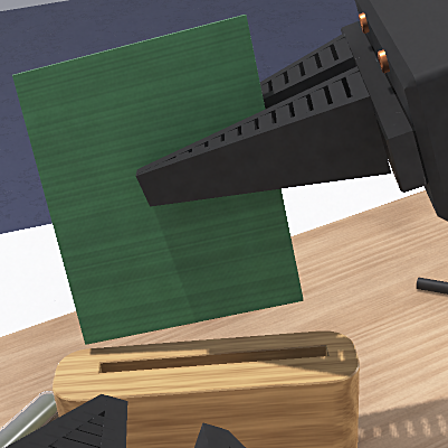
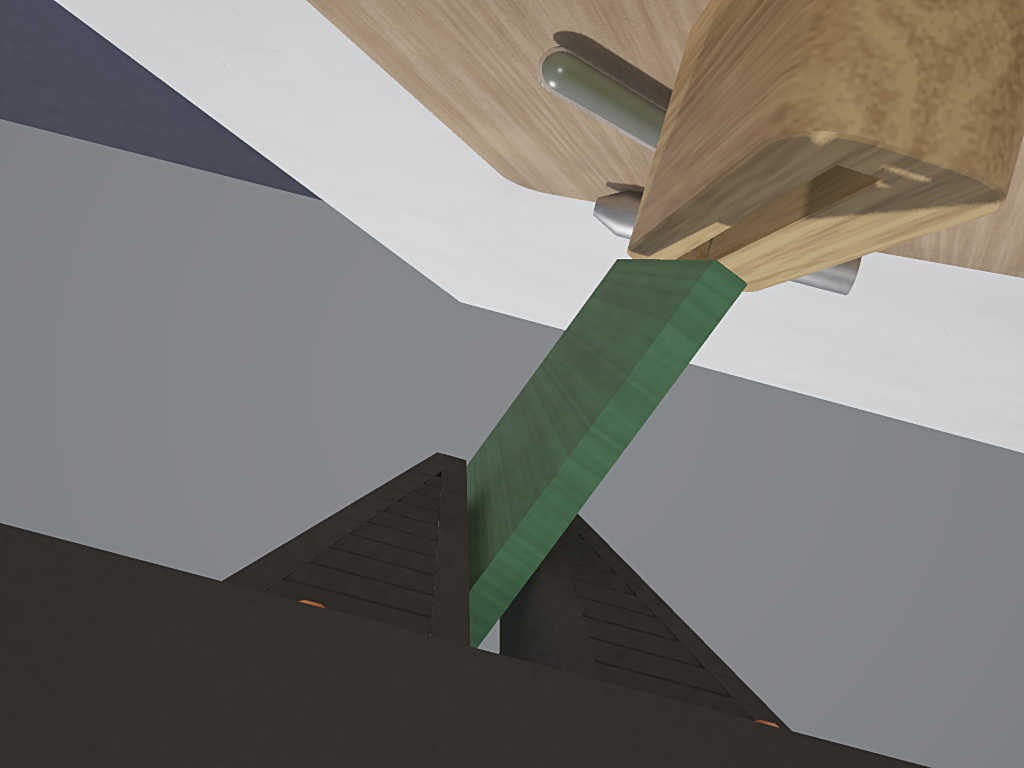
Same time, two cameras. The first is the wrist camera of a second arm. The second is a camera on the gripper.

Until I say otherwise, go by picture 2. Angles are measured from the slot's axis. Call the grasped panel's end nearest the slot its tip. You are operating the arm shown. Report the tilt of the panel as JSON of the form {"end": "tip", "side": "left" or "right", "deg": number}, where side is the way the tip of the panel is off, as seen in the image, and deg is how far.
{"end": "tip", "side": "right", "deg": 21}

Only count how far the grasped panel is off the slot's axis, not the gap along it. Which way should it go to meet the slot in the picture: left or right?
Right

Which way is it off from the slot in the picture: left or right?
Left

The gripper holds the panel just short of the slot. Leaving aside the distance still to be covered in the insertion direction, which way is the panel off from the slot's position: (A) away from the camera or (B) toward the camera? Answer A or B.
A

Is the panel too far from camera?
Yes

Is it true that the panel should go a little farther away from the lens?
No

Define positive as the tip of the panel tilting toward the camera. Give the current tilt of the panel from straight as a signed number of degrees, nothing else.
4
